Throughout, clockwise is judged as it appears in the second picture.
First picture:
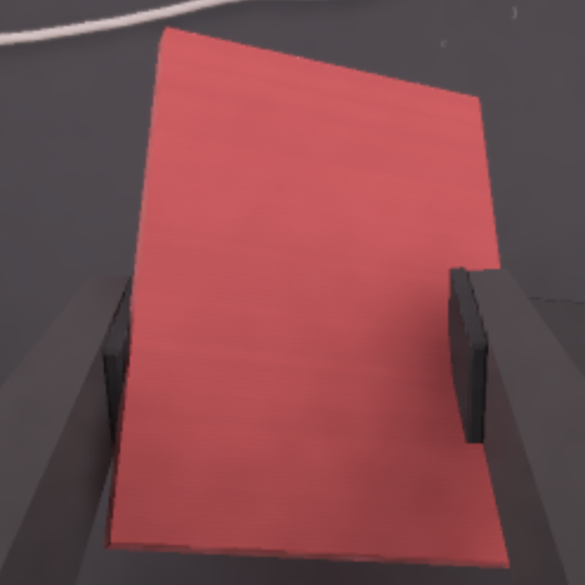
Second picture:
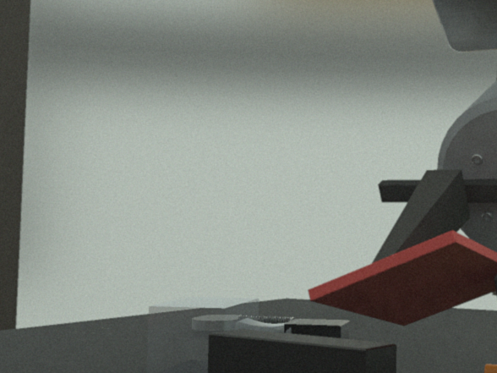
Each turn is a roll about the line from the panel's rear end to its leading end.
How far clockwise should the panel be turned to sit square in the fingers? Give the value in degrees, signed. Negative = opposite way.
22.4
